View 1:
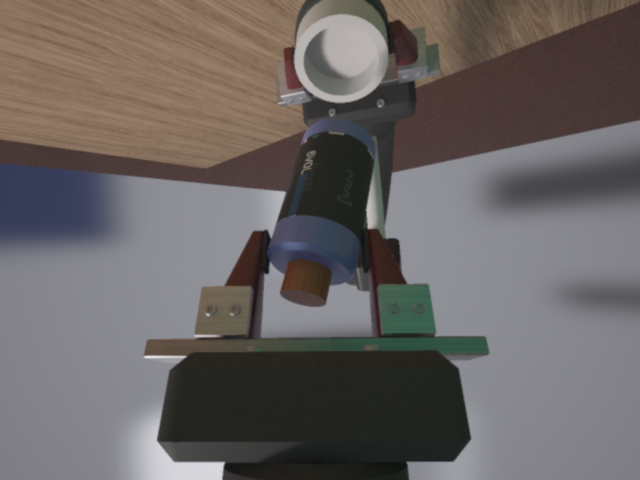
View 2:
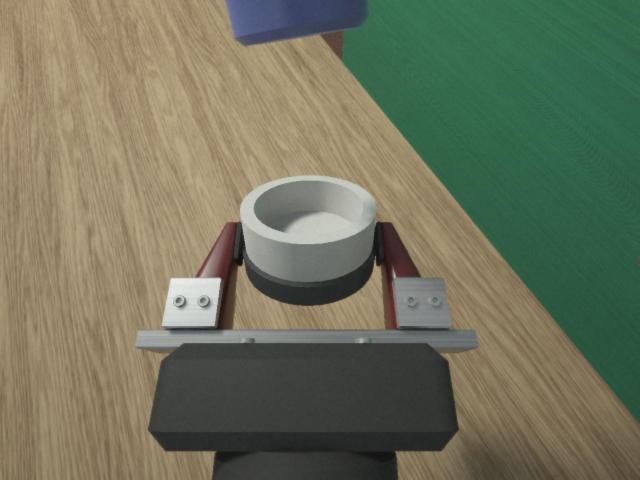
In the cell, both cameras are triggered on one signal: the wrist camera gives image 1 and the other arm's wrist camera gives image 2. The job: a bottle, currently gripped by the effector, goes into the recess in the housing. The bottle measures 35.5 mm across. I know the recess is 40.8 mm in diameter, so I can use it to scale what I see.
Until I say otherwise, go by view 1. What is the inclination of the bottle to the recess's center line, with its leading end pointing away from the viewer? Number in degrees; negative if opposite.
2
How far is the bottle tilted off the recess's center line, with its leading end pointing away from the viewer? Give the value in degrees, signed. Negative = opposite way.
2
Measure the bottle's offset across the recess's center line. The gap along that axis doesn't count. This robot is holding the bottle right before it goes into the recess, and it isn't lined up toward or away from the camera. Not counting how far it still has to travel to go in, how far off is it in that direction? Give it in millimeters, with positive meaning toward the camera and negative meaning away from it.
-4.7 mm
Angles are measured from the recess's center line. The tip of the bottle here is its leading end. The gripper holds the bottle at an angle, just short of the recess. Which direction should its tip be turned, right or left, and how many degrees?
Left, 9 degrees
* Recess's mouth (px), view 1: [340, 64]
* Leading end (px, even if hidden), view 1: [339, 145]
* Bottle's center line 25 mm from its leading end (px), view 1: [329, 186]
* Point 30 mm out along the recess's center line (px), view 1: [339, 103]
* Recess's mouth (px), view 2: [308, 204]
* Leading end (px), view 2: [302, 36]
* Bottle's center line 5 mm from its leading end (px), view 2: [299, 14]
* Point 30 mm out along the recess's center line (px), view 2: [306, 122]
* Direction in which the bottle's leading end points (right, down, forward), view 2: [0.14, 0.84, 0.52]
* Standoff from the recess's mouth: 53.6 mm
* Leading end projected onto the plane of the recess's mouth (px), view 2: [307, 210]
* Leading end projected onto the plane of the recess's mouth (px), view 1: [341, 72]
